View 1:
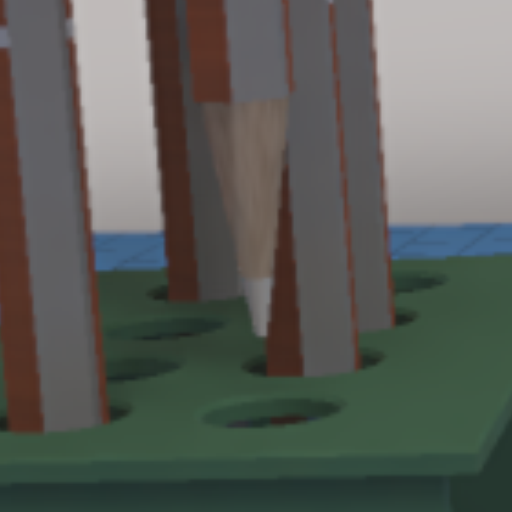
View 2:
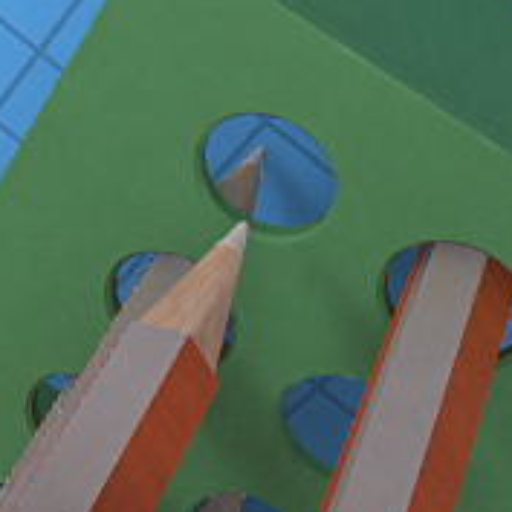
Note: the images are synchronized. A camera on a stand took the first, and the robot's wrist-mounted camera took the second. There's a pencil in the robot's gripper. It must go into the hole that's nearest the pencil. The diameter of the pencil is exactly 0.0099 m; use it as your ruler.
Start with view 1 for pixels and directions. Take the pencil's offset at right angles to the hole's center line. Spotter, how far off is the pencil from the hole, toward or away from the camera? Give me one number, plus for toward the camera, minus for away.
-1 mm
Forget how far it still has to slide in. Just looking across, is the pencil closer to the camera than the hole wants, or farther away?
farther away
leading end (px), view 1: (261, 336)
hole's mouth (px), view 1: (269, 409)
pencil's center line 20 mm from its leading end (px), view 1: (246, 127)
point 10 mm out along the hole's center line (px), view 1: (261, 305)
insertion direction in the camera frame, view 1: [0.08, 0.98, 0.17]
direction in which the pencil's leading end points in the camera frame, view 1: [0.07, 0.98, 0.17]
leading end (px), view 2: (243, 226)
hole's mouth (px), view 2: (264, 178)
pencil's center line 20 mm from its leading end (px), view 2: (174, 349)
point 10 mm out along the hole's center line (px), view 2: (234, 233)
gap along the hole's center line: 7 mm
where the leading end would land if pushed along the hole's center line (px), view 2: (264, 189)
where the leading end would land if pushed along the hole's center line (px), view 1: (266, 406)
